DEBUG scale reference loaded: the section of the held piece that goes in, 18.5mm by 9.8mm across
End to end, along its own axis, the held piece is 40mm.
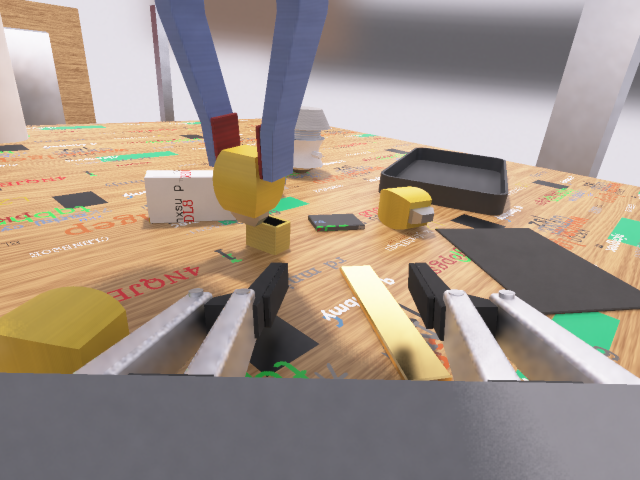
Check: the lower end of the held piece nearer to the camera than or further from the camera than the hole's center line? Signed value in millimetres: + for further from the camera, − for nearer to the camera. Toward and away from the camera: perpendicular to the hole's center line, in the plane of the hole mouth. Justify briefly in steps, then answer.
Tip at (249, 222), hole at (268, 219)
Gap along the axis ≈ 1.5 mm
Pushed straight in, it lands at (249, 225)
Its miss has a component of 5.5 px nearer to the camera
Scale that way ≈ 0.63 px/mm
Offset = 5.5 / 0.63 = 8.7 mm
Answer: -8.7

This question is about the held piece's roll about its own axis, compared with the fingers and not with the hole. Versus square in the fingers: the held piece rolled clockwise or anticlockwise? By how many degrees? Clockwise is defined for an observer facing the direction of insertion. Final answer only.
6 degrees anticlockwise
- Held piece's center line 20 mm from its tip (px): (249, 188)
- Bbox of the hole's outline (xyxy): [249, 213, 286, 226]
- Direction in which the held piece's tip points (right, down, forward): [-0.09, 0.89, 0.44]
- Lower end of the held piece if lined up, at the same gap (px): (268, 217)
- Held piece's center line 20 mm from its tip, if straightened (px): (249, 187)
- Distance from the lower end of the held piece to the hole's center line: 13.5 mm
